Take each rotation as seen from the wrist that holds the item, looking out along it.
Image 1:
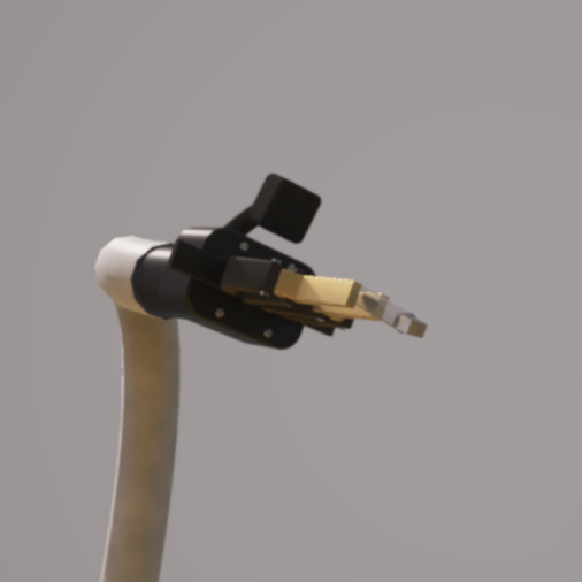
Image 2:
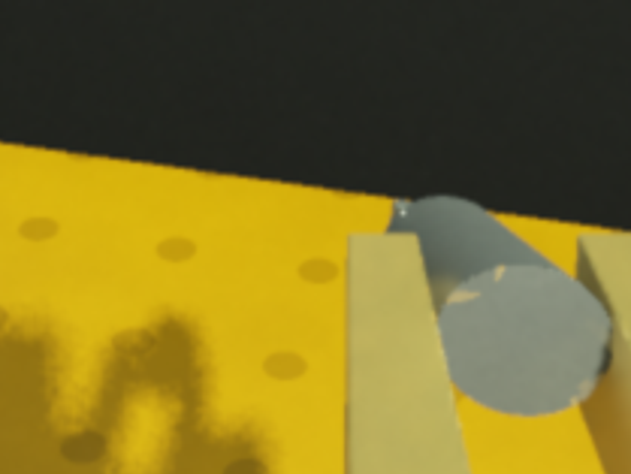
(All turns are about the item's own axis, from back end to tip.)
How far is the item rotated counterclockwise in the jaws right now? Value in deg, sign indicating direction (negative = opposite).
-7
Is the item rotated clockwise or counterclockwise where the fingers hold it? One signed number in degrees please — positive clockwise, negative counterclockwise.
7
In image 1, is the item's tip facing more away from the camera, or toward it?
toward
